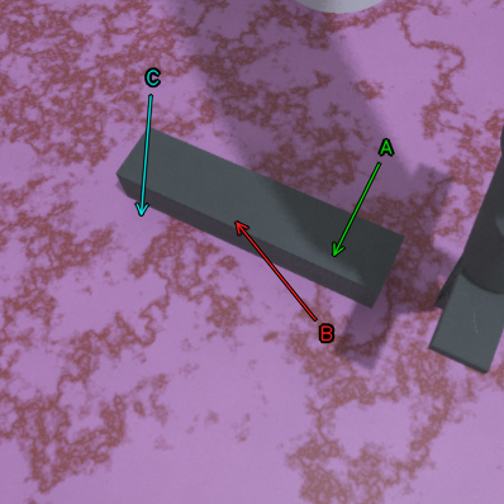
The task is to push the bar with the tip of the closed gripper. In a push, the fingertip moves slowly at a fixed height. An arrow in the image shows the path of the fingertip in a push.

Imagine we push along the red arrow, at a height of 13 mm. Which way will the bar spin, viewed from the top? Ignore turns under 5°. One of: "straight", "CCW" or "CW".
straight
